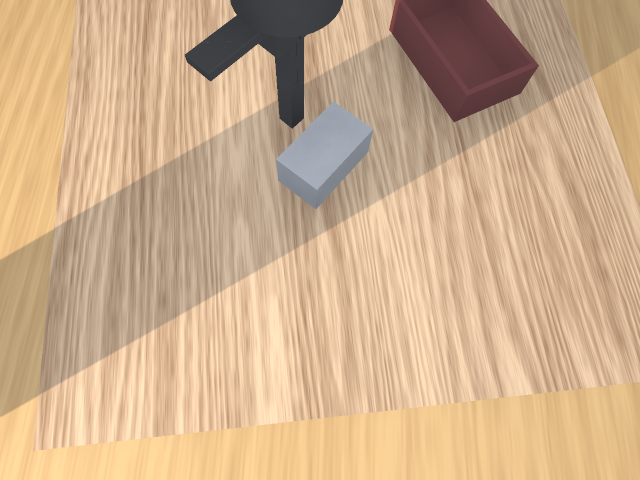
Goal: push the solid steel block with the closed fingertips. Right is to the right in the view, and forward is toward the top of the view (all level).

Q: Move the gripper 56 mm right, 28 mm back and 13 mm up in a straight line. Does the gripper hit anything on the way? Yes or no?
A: Yes
